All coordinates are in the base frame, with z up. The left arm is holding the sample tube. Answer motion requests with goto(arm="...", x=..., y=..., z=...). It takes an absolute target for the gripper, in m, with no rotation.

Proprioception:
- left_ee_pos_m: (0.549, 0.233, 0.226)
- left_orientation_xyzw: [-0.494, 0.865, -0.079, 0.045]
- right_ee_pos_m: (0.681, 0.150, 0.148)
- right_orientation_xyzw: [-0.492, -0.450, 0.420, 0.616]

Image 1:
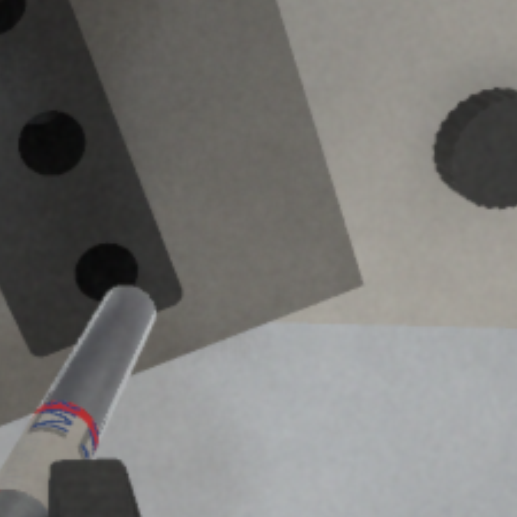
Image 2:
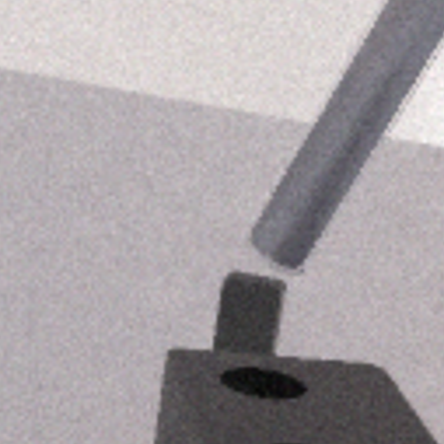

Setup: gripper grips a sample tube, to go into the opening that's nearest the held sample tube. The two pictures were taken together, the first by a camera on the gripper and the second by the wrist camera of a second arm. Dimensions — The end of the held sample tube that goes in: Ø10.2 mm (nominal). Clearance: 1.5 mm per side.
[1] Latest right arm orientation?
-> [-0.492, -0.450, 0.420, 0.616]
